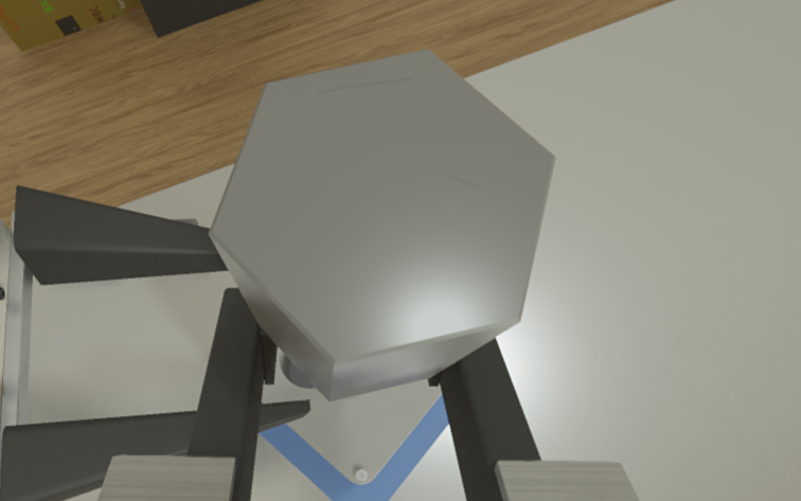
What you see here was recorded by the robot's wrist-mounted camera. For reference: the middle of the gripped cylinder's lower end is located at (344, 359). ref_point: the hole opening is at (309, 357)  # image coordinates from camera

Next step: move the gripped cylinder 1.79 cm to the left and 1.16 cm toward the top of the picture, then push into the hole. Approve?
No. Tilt the gripped cylinder's upper end 3° to the left, pivoting on its bottom. Then make that move, and slide it straight in.
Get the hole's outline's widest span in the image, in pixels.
61
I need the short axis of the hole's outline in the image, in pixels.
60
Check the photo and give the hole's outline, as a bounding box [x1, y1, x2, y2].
[279, 328, 340, 388]
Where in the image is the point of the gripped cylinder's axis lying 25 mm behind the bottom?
(347, 347)
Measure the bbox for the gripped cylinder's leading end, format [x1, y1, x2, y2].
[304, 320, 384, 400]
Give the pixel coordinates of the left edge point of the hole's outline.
(279, 358)
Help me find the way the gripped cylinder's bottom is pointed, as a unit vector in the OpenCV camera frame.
[0.02, 0.25, 0.97]
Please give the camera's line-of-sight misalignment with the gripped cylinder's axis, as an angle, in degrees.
9
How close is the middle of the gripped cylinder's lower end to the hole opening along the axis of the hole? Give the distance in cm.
Unclear from nearly end-on: about 5.10 to 7.80 cm. A side view would settle it.
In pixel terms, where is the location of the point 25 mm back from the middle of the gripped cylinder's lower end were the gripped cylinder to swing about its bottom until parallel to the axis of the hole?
(343, 347)
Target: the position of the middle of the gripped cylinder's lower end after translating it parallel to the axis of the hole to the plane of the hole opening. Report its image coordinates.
(345, 381)
